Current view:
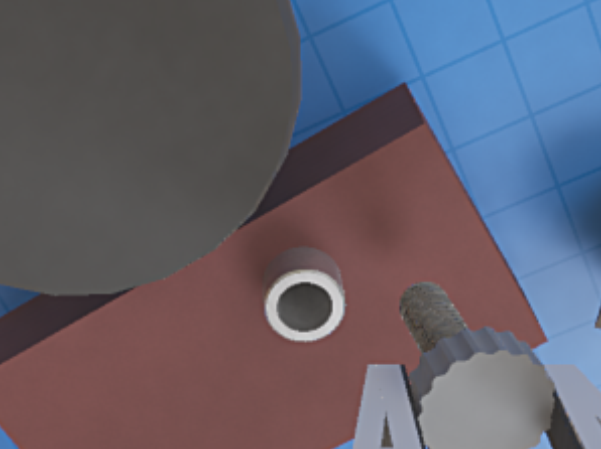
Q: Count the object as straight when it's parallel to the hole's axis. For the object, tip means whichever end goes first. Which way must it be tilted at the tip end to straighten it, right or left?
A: right
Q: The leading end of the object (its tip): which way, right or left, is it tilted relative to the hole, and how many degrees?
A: Left, 6.9°
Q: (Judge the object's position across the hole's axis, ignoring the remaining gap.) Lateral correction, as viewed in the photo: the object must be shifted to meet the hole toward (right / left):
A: Left
